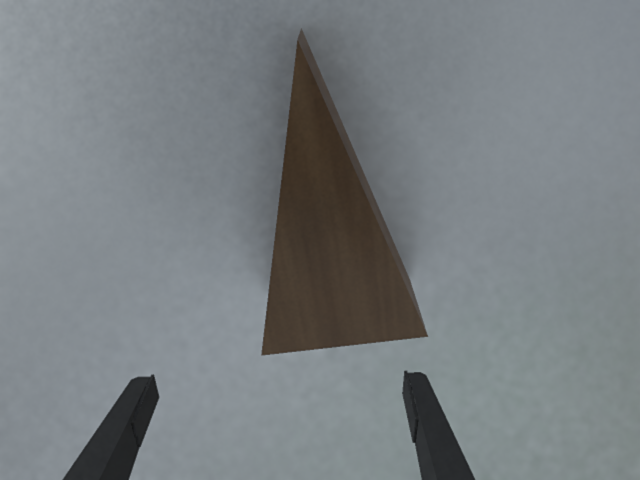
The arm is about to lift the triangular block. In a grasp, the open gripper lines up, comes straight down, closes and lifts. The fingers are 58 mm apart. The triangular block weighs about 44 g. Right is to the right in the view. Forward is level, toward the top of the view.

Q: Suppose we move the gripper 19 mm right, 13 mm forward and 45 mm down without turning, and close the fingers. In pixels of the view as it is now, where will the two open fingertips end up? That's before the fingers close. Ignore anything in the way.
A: (256, 243) and (445, 240)

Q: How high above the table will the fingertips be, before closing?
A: 18 mm

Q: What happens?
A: It's held firmly, and lifts cleanly.

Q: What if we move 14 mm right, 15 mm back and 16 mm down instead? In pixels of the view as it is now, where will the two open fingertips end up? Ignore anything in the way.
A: (232, 382) and (439, 379)

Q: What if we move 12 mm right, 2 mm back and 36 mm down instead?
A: (232, 303) and (423, 300)

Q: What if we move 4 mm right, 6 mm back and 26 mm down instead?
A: (202, 333) and (401, 330)
